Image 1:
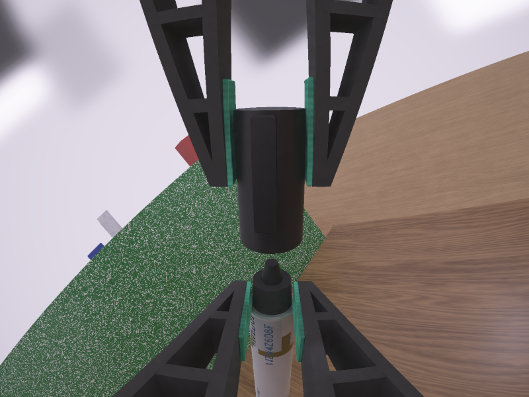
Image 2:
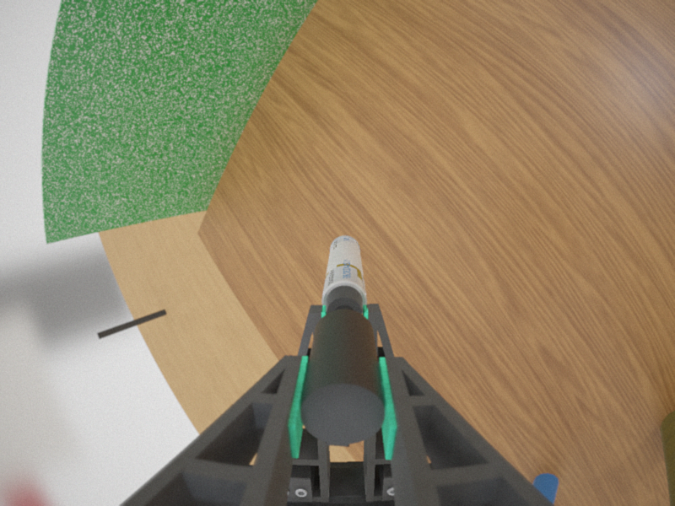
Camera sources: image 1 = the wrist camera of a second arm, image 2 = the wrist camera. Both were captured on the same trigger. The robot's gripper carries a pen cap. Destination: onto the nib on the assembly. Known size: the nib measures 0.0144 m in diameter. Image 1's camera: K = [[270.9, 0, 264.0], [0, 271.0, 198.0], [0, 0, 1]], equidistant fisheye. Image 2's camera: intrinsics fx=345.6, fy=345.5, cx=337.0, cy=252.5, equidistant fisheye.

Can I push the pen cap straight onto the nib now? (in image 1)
Yes. It's lined up and straight, so push it straight on.
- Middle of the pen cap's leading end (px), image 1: [271, 237]
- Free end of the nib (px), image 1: [271, 262]
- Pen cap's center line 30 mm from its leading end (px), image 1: [270, 139]
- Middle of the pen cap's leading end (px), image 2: [343, 335]
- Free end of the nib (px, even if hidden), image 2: [344, 322]
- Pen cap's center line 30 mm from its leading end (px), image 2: [343, 394]
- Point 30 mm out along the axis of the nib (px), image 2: [343, 372]
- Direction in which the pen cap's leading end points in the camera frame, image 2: [0.02, -0.26, 0.96]
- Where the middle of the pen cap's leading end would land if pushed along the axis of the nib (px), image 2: [344, 322]
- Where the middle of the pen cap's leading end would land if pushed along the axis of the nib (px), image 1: [271, 262]
